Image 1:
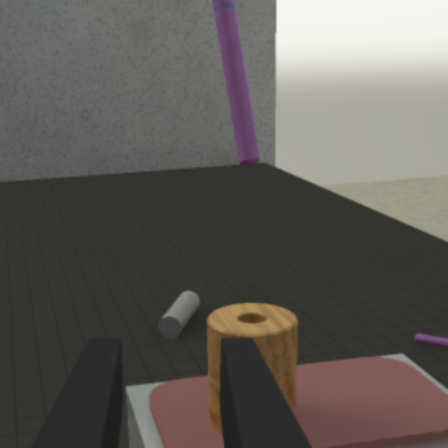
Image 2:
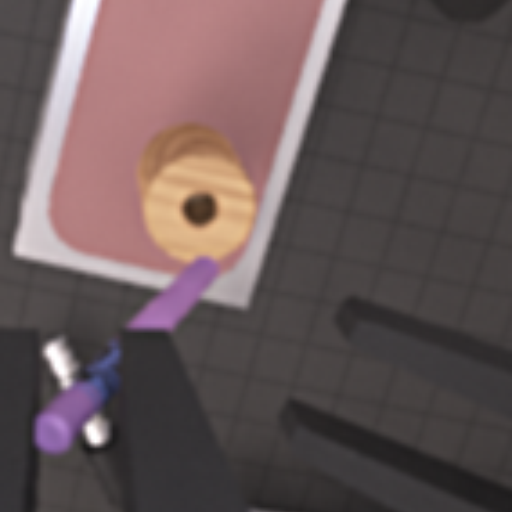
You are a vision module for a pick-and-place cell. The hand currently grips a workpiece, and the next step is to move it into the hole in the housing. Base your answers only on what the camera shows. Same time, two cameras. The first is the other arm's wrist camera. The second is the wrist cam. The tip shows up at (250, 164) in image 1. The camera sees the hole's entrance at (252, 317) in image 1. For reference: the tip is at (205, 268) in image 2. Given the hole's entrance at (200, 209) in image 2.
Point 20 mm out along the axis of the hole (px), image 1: (251, 220)
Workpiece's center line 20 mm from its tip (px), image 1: (233, 62)
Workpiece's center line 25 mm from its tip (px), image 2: (147, 330)
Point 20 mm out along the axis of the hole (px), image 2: (214, 250)
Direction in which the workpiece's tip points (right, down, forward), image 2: [0.36, -0.27, 0.89]
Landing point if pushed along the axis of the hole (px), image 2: (186, 203)
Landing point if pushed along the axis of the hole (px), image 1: (250, 313)

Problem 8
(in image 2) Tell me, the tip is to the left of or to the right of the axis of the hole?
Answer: Left

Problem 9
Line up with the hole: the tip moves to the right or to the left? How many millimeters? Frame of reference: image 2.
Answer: 2 mm right

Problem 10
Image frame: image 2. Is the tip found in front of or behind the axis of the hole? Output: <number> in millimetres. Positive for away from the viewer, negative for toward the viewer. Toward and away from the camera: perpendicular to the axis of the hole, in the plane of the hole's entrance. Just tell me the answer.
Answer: -2

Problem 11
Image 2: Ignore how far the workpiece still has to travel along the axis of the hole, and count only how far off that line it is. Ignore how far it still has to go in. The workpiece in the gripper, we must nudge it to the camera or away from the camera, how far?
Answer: Away from the camera, 2 mm.

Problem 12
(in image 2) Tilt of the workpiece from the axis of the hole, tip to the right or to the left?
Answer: Right

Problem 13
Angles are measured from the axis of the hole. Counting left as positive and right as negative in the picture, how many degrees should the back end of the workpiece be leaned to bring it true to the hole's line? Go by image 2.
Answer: -20°

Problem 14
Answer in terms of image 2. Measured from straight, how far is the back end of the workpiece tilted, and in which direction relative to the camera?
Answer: 9°, toward the camera

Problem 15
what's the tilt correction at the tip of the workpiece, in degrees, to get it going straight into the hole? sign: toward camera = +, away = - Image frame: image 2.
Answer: +9°
